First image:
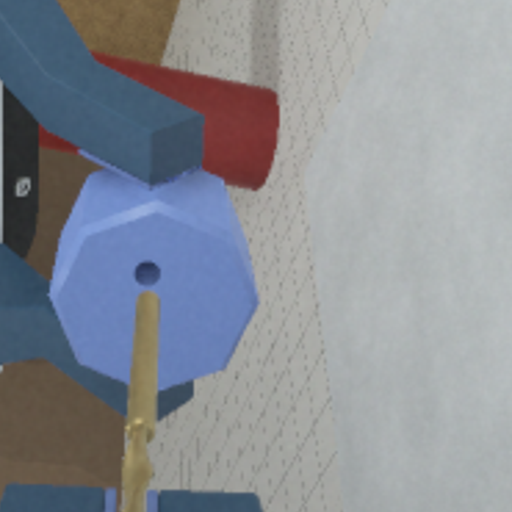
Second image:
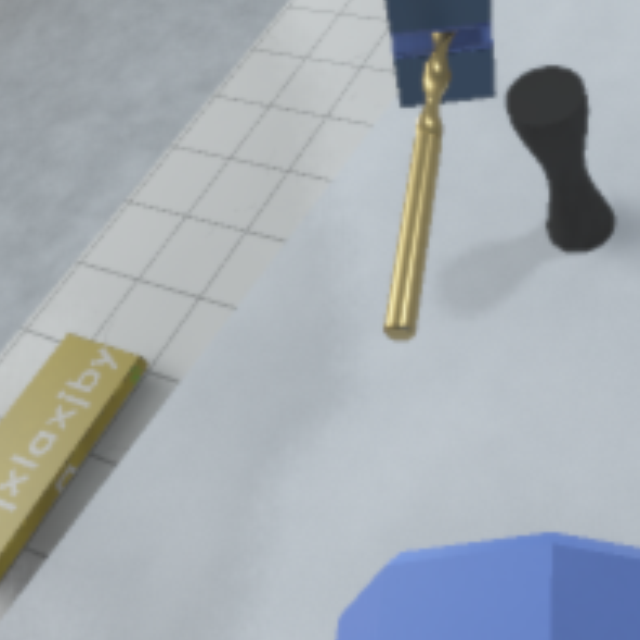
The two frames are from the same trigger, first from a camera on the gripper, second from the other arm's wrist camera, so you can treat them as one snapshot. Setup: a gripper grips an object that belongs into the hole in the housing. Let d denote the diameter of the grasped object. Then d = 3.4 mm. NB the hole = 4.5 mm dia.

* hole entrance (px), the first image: x=147, y=274
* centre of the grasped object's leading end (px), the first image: x=148, y=300
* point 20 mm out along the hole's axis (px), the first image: x=146, y=351
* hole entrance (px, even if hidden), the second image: x=488, y=598
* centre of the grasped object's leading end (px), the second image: x=399, y=335
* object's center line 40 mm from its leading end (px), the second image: x=443, y=41
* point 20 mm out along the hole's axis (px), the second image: x=500, y=371
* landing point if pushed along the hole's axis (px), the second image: x=364, y=595
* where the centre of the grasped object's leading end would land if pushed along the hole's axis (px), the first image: x=149, y=215
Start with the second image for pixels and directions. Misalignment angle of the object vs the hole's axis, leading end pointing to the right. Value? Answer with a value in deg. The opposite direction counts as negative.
-1
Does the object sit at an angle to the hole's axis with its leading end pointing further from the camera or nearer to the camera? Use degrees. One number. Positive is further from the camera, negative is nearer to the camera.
2
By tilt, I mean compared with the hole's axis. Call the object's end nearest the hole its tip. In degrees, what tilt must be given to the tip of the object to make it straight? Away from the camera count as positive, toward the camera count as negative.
-2°
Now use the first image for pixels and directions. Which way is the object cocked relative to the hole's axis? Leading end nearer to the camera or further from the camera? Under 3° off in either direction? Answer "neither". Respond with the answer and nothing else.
neither
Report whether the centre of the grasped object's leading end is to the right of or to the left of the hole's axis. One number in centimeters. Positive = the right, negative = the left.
0.0
